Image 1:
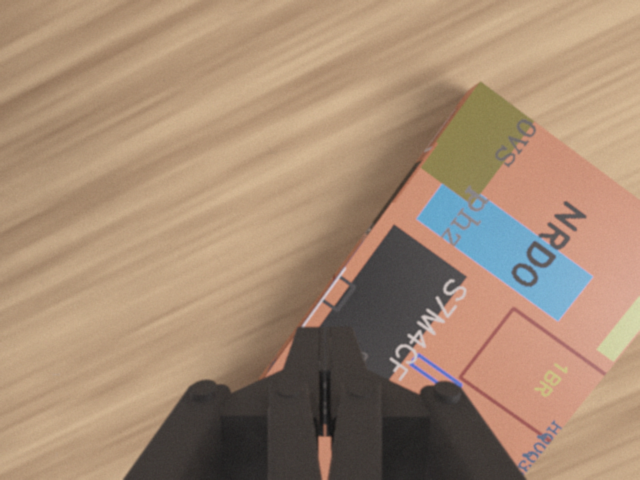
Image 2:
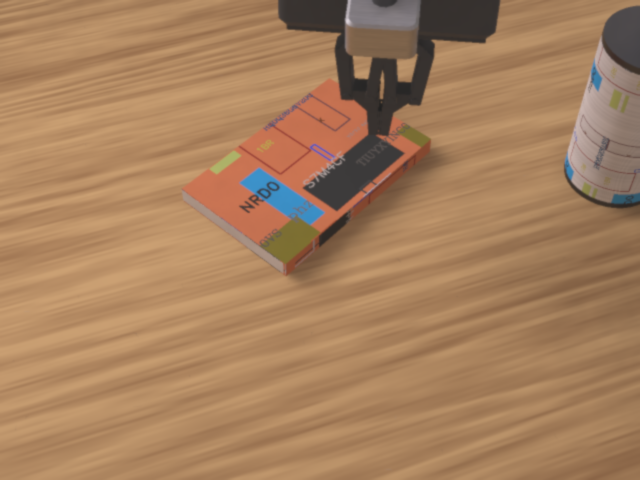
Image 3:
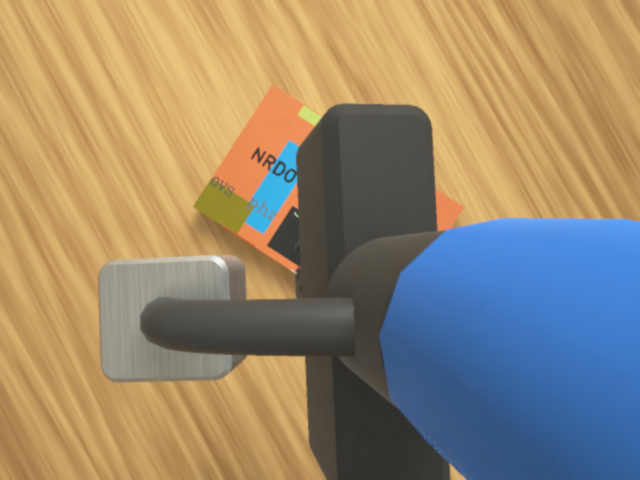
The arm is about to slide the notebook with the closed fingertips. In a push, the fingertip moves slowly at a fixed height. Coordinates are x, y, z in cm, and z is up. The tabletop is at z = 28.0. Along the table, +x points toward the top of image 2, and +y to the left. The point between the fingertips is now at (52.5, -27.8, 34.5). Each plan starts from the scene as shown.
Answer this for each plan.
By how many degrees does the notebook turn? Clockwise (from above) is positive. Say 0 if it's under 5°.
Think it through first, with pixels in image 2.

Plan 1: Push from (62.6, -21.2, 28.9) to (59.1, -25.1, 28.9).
Center of mass: (309, 169)
Path: (285, 89) to (335, 121)
Looking along the push, its line passes 4.8 cm left of the center of mass.
Pushing on the left turns it clockwise.
Answer: 20

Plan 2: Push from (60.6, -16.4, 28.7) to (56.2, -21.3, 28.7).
Center of mass: (309, 169)
Path: (220, 110) to (283, 152)
The line of the push goes through the center of mass.
That leaves almost no lever to turn it.
Answer: 0

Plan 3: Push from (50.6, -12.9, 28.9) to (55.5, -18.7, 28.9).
Center of mass: (309, 169)
Path: (159, 208) to (247, 156)
Looking along the push, its line passes 3.7 cm left of the center of mass.
Pushing on the left turns it clockwise.
Answer: 19
